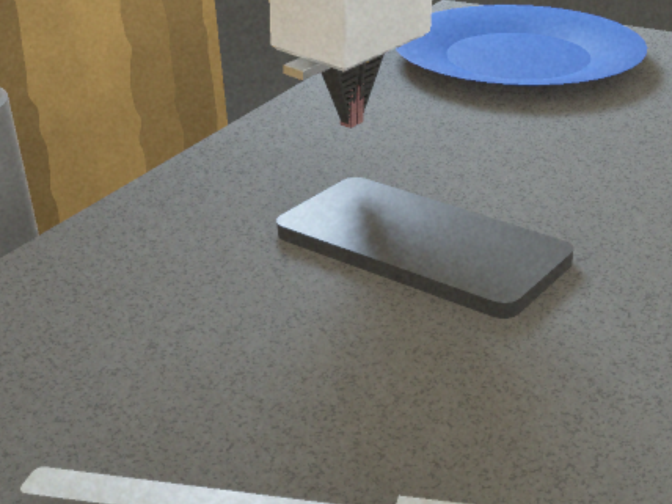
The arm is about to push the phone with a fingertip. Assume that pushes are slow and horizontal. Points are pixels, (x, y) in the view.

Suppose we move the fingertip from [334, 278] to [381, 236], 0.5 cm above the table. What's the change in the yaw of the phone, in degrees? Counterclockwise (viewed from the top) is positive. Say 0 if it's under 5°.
-19
